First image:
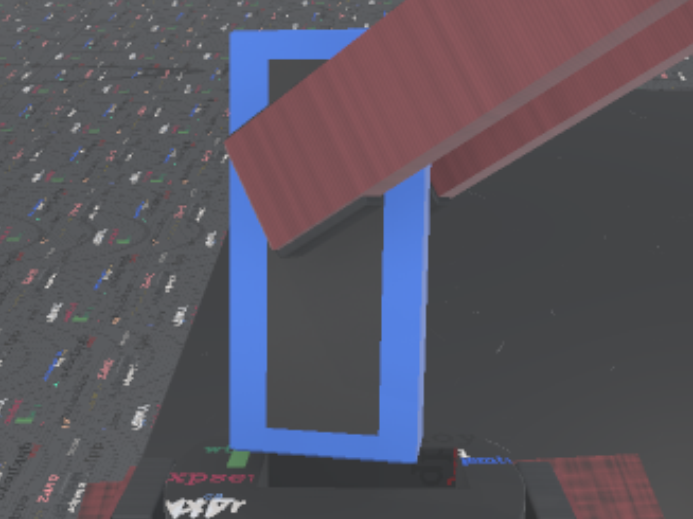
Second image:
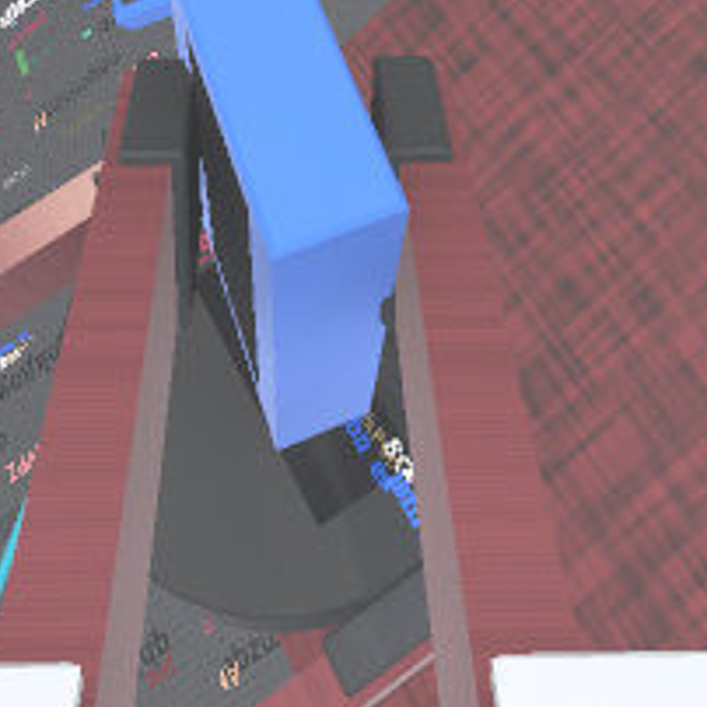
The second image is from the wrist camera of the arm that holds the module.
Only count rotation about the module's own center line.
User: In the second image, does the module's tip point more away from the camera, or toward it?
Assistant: away

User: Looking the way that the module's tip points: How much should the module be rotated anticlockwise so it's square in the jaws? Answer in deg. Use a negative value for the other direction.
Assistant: -20

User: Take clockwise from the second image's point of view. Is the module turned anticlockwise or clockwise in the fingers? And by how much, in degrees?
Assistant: 20 degrees anticlockwise
